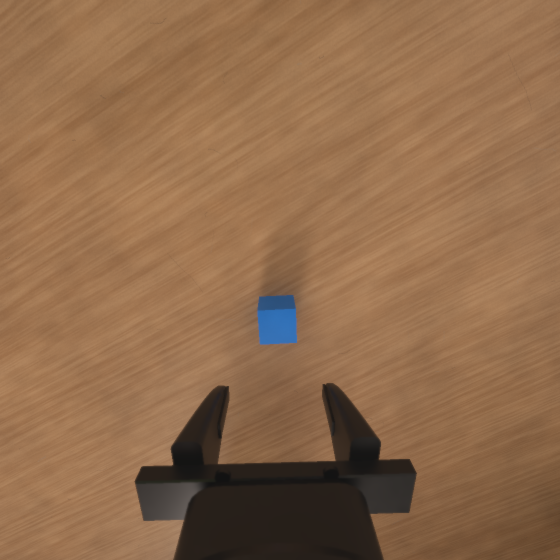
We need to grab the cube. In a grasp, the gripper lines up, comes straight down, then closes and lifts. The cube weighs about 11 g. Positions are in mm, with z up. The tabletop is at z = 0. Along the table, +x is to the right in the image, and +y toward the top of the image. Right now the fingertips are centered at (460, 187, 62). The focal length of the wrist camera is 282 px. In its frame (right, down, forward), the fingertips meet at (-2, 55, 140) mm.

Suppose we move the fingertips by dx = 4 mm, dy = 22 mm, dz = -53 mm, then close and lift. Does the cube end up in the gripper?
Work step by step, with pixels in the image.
Open fingertips: (245, 308) and (315, 306)
Their height above the table: 8 mm
Way in: clear.
The fingers overlap it by 15 mm from their tips.
Width at the pads: 22 mm
Once gripped, the pads press on it head-on.
Weight: about 11 g
Center of mass: (277, 318), 7 mm horizontally from the middle of where it's gripped
The pads can hold that.
Answer: Yes
